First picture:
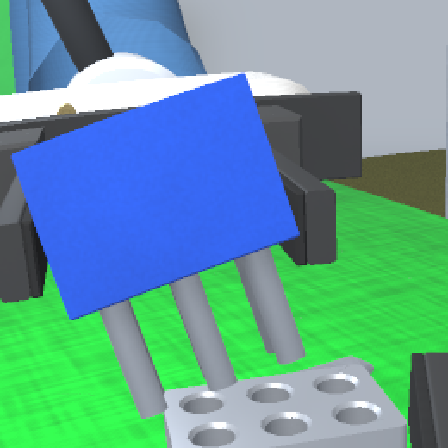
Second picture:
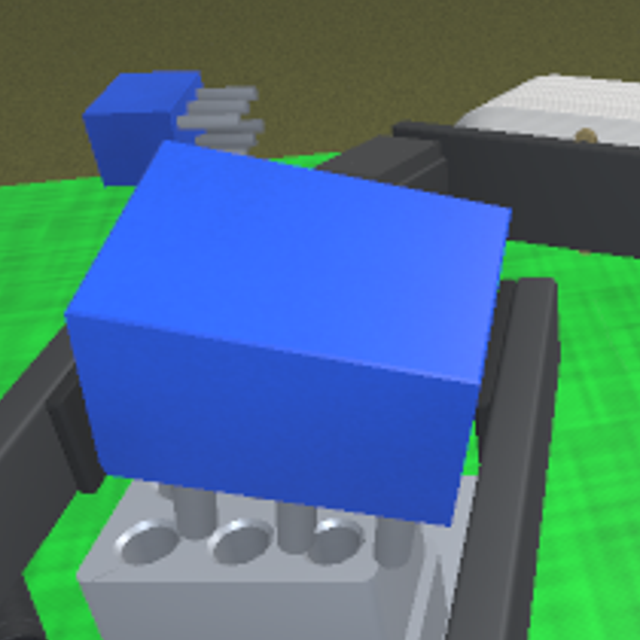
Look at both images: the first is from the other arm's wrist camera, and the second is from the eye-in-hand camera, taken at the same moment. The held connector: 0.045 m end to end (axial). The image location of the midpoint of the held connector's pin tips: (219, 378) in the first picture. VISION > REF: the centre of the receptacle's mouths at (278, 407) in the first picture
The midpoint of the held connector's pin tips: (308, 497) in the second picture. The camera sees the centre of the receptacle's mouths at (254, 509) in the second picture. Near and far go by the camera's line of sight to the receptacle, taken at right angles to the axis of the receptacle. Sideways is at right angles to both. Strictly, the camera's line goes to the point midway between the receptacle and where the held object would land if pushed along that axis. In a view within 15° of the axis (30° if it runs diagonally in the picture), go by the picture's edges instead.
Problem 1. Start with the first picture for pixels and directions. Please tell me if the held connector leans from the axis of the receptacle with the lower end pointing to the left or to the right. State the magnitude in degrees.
right, 16°
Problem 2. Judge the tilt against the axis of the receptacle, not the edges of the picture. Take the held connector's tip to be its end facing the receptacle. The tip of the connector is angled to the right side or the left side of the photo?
It is angled to the right side.
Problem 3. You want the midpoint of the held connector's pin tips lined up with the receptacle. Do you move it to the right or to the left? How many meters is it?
right, 0.0095 m
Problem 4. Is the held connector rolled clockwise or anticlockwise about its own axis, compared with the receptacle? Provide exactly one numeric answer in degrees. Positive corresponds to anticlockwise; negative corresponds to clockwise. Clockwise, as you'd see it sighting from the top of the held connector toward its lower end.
0
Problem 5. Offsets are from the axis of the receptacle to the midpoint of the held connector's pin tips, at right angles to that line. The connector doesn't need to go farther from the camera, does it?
No, it doesn't.
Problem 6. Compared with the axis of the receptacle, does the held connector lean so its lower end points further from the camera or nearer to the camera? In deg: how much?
nearer, 12°
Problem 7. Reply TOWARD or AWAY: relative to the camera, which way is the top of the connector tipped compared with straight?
AWAY
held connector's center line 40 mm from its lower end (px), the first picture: (138, 152)
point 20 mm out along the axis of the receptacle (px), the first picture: (272, 295)
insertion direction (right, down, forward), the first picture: [0.01, 0.91, 0.41]
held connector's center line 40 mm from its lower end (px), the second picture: (312, 290)
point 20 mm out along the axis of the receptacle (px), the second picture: (223, 391)
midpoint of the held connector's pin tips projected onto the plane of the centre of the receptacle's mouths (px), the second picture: (315, 526)
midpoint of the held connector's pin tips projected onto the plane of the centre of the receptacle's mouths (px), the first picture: (222, 406)
